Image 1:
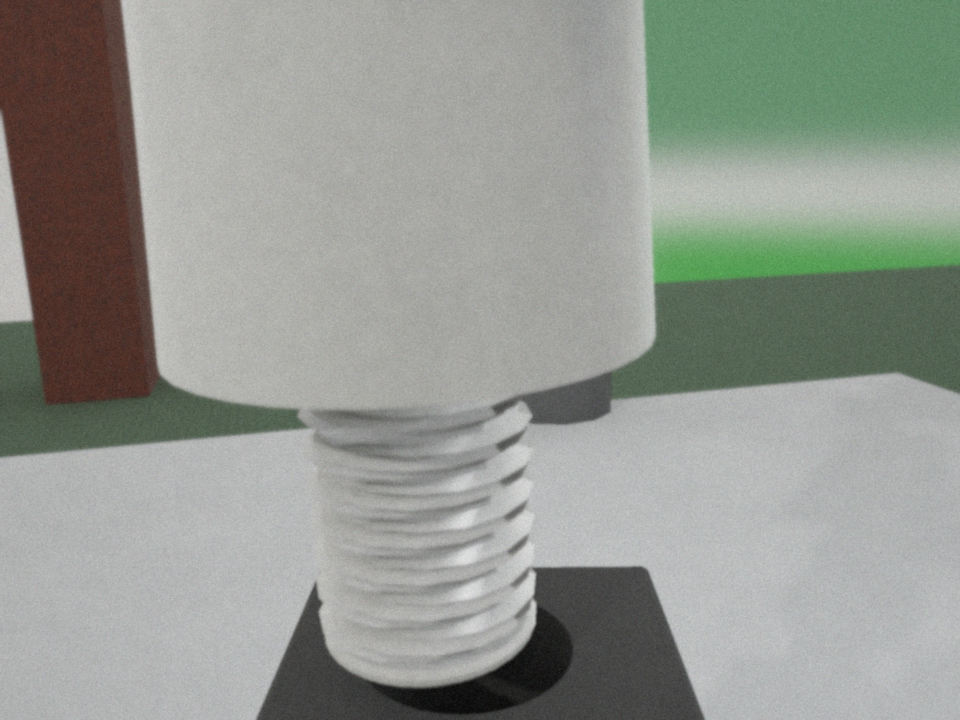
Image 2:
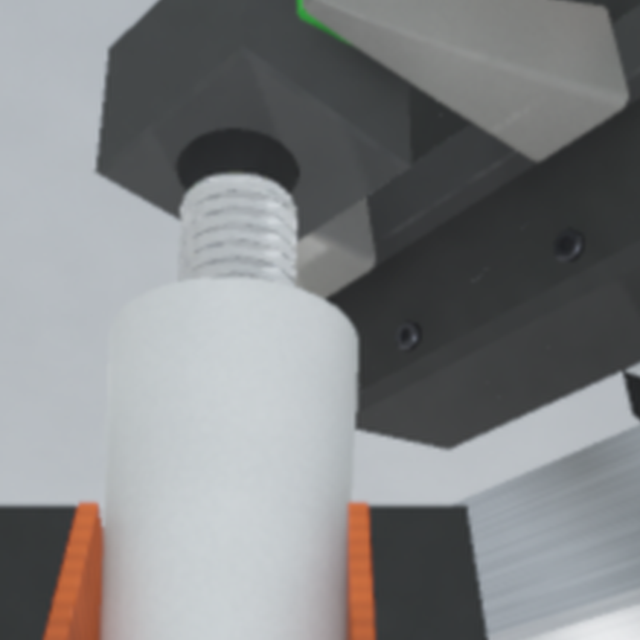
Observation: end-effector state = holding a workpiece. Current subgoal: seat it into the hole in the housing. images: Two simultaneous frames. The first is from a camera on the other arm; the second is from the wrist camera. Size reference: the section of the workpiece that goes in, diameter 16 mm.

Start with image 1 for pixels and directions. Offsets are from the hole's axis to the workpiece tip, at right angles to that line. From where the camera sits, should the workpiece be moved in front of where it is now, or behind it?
behind
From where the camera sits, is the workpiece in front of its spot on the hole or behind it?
in front
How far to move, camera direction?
2.3 mm away from the camera.
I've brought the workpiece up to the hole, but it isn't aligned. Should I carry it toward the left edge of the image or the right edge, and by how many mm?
The right edge, 2.6 mm
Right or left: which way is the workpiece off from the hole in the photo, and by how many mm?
Left, 2.6 mm
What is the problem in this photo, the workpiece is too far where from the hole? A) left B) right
A
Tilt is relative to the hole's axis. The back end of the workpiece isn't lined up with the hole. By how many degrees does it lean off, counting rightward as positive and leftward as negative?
-2°
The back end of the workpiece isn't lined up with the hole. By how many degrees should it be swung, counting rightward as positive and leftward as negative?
+2°
